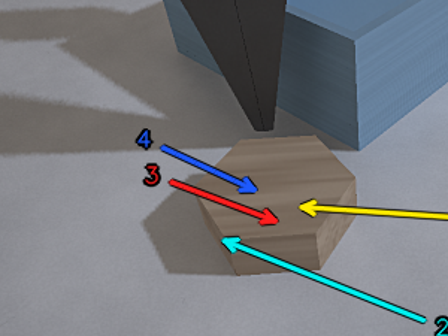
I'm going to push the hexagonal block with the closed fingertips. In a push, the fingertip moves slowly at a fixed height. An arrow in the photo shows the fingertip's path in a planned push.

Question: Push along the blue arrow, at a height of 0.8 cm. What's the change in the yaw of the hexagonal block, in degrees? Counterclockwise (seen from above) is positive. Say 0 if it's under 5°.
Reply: 0
